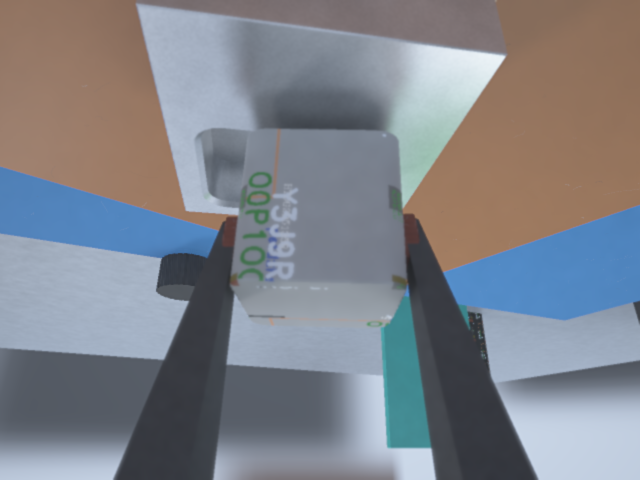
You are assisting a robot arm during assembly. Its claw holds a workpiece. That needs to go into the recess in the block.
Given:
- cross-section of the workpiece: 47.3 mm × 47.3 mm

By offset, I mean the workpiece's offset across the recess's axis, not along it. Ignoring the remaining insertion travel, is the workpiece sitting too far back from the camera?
No.
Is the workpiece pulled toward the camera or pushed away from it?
pulled
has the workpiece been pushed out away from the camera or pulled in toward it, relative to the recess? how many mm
pulled in toward the camera, 16.2 mm
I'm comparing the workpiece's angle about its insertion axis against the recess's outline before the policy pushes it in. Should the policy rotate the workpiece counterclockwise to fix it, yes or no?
No.
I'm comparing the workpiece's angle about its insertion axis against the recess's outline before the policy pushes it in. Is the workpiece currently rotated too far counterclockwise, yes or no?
Yes.
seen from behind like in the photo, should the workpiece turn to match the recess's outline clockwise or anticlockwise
clockwise
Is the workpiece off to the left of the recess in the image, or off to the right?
It's off to the right.
